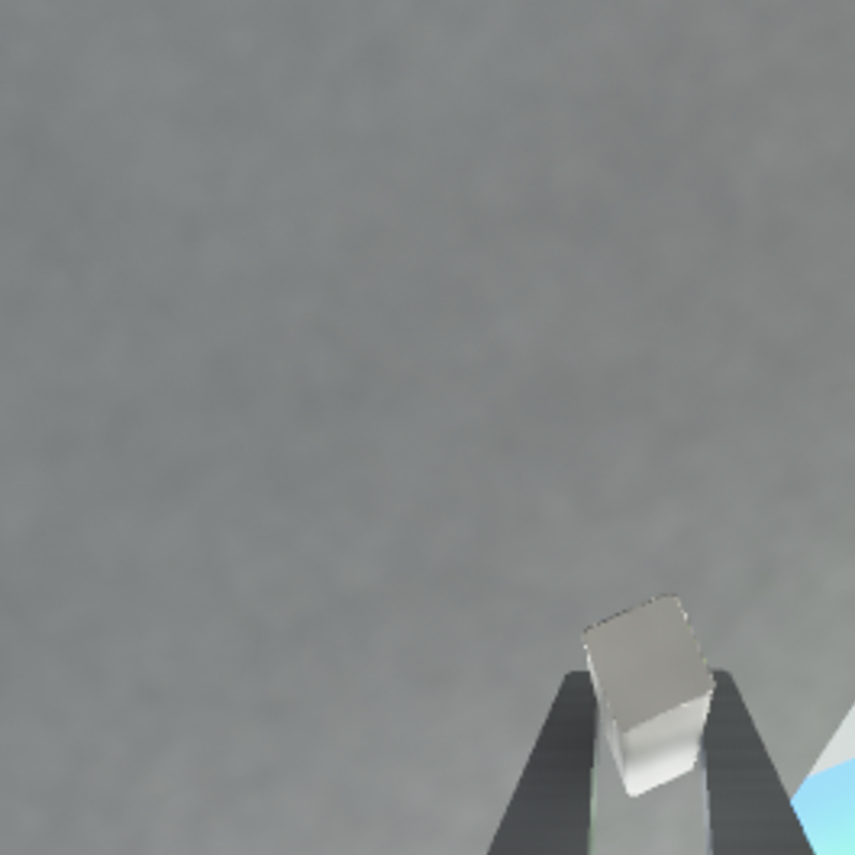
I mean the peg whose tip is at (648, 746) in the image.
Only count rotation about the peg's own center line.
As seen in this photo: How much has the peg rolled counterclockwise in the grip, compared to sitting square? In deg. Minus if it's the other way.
23

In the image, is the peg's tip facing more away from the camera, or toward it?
Away
